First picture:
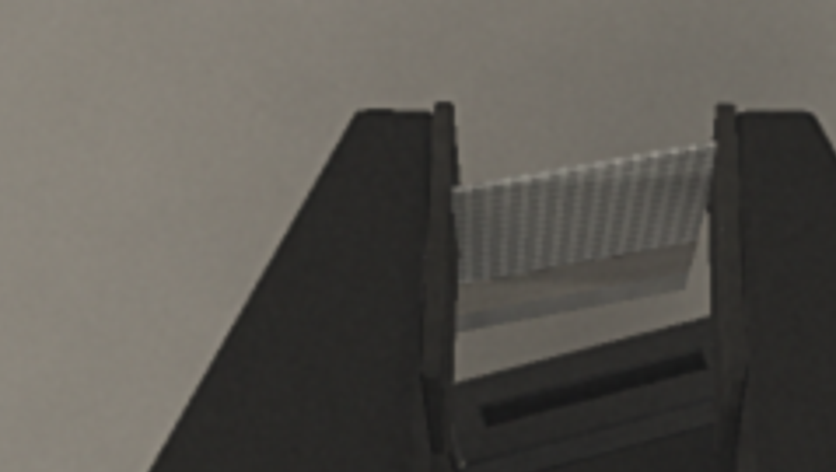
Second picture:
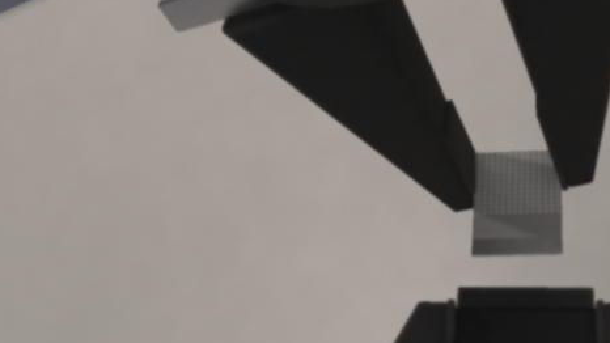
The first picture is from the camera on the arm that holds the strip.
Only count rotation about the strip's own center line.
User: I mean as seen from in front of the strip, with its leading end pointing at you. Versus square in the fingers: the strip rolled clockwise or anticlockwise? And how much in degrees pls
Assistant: Clockwise, 12.8°

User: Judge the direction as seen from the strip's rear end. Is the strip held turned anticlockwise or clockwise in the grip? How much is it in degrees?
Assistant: Anticlockwise, 12.8°

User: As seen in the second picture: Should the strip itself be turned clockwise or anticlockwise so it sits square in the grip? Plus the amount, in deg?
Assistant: Anticlockwise, 12.8°

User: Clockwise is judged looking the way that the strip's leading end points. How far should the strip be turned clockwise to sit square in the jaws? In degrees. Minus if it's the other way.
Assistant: 12.8

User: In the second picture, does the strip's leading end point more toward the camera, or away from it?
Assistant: Toward
